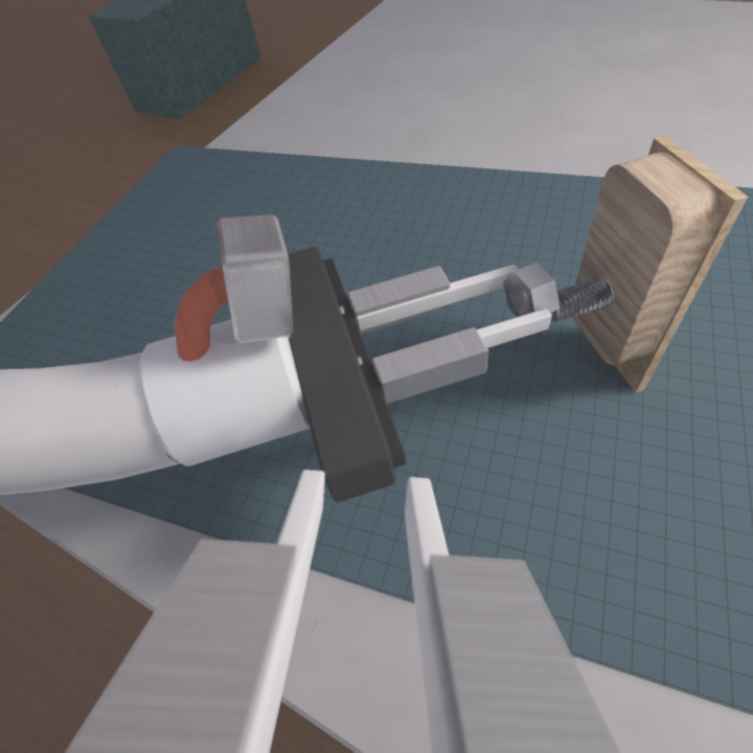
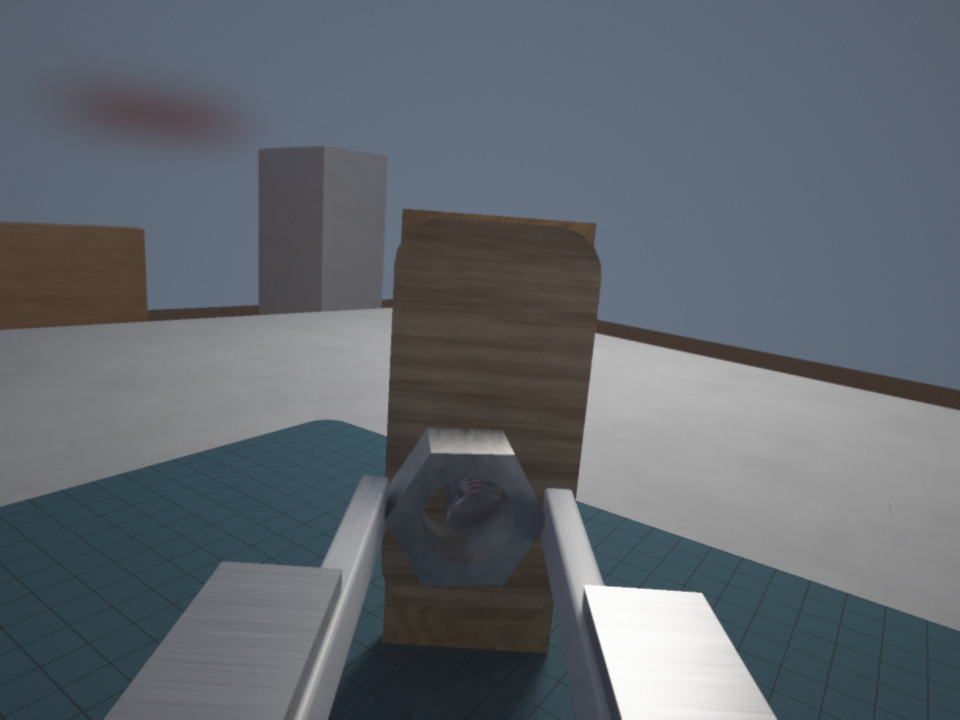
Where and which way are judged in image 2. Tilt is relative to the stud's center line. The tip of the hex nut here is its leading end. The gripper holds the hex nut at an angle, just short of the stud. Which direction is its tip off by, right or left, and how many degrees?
Left, 7 degrees
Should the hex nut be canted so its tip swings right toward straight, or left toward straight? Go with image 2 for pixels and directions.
Right
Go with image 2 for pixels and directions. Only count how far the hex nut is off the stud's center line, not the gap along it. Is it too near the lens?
Yes
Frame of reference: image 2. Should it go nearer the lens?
No
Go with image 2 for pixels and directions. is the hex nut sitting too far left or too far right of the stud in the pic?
too far left
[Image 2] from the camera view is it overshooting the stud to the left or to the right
to the left
